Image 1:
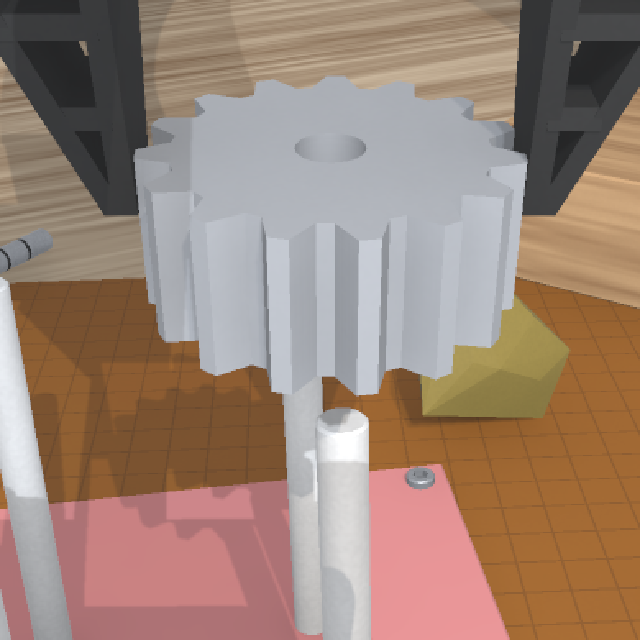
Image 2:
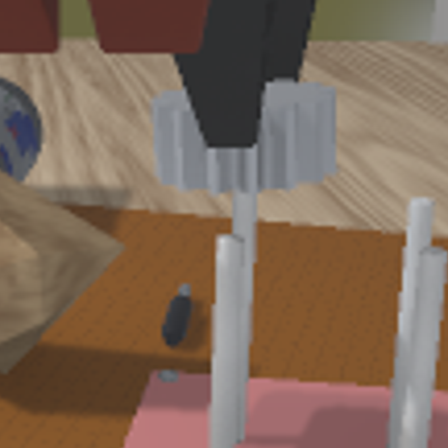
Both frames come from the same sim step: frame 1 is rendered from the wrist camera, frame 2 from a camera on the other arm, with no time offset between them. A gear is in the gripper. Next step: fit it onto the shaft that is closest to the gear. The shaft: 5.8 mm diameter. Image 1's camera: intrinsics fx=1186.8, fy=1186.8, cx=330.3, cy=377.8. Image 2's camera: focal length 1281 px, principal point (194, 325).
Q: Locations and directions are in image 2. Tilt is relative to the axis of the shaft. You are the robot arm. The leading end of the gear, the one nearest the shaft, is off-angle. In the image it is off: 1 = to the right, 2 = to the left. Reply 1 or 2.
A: 1

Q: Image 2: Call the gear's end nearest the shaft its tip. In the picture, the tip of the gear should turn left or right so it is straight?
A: left

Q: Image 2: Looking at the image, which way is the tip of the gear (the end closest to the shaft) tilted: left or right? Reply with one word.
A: right

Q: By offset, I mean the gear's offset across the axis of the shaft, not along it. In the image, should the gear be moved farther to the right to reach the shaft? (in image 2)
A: No
